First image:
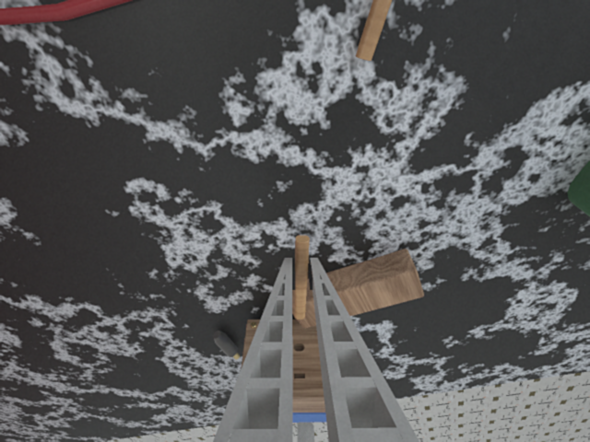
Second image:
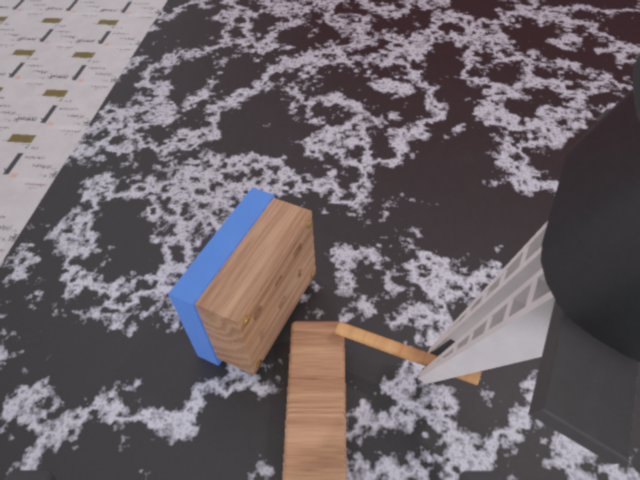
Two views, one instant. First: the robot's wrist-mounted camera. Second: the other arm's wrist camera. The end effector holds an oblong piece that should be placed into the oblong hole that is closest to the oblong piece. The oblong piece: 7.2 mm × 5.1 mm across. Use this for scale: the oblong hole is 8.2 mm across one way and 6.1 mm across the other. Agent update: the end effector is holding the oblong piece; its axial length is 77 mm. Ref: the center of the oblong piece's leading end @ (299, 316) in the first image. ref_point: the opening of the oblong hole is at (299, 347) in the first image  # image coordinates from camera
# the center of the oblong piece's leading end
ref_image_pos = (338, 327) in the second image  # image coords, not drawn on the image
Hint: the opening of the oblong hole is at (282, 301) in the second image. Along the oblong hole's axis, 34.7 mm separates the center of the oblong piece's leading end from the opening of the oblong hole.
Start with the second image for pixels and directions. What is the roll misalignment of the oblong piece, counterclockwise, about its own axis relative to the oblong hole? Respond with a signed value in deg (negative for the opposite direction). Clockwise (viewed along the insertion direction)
0

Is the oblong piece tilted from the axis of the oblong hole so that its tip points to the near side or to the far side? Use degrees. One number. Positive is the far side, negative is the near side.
5

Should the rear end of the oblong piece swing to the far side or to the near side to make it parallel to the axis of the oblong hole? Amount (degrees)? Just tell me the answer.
far side, 5°

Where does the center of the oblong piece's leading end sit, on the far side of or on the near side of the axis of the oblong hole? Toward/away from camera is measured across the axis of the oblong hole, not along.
far side

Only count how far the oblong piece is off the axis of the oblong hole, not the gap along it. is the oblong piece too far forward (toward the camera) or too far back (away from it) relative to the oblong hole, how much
too far back, 2.7 mm

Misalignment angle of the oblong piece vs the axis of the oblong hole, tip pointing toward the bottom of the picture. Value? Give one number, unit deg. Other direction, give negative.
3

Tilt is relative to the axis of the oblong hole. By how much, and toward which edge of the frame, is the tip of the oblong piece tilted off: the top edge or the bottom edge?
3° toward the bottom edge

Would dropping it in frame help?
No
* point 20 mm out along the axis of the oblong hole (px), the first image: (299, 332)
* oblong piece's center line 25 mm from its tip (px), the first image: (300, 295)
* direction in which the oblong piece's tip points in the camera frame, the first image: [-0.01, 0.73, 0.69]
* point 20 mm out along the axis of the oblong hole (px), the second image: (313, 314)
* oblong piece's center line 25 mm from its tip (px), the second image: (380, 343)
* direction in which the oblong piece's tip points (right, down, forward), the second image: [-0.89, -0.26, 0.37]
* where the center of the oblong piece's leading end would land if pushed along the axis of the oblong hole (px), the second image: (282, 304)
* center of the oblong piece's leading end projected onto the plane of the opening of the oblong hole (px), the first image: (299, 343)
